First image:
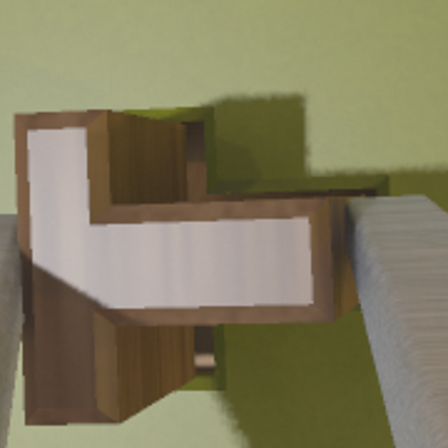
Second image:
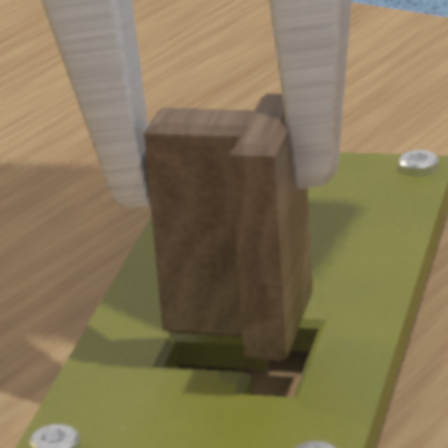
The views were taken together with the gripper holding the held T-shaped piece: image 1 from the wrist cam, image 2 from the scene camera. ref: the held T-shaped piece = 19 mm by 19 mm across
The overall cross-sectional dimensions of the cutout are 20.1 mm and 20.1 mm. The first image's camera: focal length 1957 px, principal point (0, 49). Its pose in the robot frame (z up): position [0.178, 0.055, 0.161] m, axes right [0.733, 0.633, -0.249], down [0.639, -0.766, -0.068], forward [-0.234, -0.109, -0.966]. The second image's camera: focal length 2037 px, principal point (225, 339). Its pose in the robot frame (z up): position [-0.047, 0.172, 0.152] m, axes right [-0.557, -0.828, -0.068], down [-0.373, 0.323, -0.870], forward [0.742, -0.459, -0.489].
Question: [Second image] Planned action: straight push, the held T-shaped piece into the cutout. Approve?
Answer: Yes. It's lined up and straight, so guide it straight in.
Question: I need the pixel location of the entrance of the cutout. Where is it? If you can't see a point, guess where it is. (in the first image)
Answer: (247, 246)
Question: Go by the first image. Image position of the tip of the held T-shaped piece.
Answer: (240, 248)
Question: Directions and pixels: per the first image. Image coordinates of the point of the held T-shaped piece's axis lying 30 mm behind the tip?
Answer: (175, 263)
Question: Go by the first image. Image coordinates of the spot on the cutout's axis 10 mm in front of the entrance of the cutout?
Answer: (230, 250)
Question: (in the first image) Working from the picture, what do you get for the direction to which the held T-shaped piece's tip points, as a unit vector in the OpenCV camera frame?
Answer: [0.25, 0.07, 0.97]
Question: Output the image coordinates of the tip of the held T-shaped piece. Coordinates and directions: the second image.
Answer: (234, 327)
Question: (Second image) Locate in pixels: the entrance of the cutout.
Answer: (236, 353)
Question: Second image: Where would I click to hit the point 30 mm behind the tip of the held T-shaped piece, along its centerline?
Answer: (219, 131)
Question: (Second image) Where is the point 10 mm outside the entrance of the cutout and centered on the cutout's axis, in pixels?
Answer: (231, 291)
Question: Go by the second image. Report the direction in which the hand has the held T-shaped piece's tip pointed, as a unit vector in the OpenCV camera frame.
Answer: [0.07, 0.87, 0.49]
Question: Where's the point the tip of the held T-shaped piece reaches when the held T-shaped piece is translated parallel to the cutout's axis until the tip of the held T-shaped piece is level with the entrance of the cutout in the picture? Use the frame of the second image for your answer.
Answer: (236, 353)
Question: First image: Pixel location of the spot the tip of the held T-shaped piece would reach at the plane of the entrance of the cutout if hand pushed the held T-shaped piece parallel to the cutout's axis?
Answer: (247, 247)
